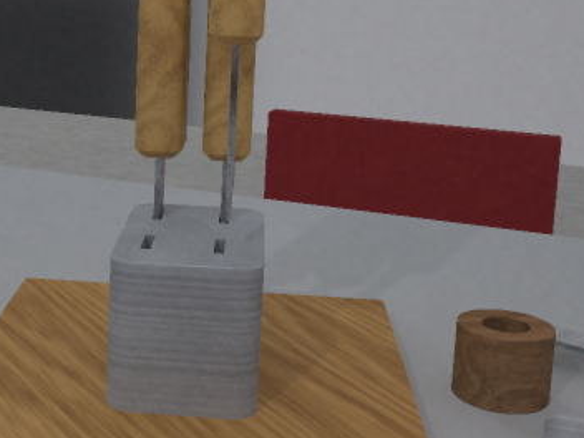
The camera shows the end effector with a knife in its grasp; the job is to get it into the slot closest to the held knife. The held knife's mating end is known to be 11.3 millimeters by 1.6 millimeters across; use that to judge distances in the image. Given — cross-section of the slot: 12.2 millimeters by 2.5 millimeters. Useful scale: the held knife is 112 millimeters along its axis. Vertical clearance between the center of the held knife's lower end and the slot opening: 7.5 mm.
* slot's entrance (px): (219, 246)
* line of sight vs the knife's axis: 76°
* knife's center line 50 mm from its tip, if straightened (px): (238, 7)
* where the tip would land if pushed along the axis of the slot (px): (227, 249)
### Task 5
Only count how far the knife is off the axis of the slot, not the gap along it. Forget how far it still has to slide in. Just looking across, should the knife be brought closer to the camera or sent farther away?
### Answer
farther away
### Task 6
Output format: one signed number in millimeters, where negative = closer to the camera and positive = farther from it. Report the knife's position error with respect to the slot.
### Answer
-2.7
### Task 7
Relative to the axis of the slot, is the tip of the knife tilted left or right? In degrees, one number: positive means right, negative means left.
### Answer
0
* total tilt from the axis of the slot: 0°
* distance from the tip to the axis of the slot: 3.3 mm
